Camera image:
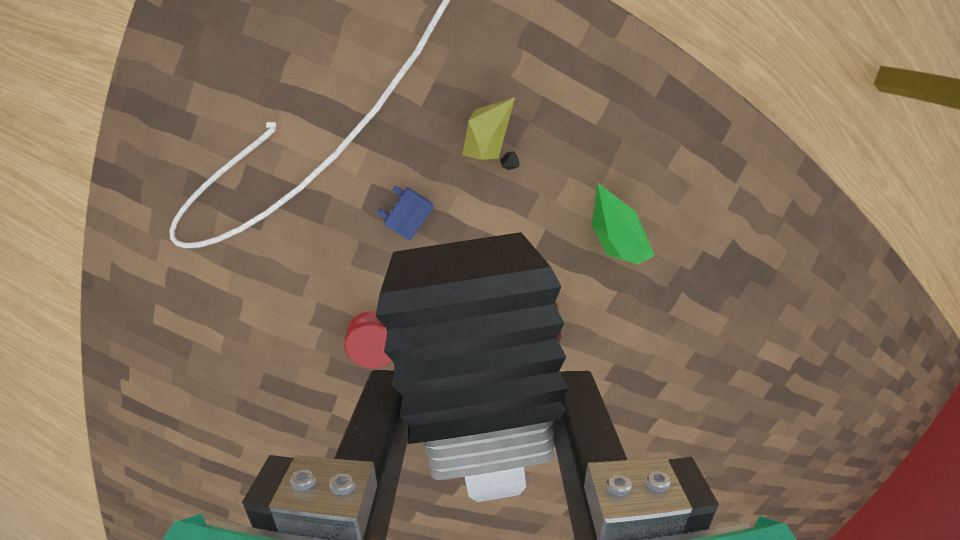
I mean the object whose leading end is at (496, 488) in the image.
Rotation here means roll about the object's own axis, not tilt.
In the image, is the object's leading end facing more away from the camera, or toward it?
Away
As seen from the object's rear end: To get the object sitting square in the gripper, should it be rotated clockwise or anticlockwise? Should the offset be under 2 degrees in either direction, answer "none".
Clockwise
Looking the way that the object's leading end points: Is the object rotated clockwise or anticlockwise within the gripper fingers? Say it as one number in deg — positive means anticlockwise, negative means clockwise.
6
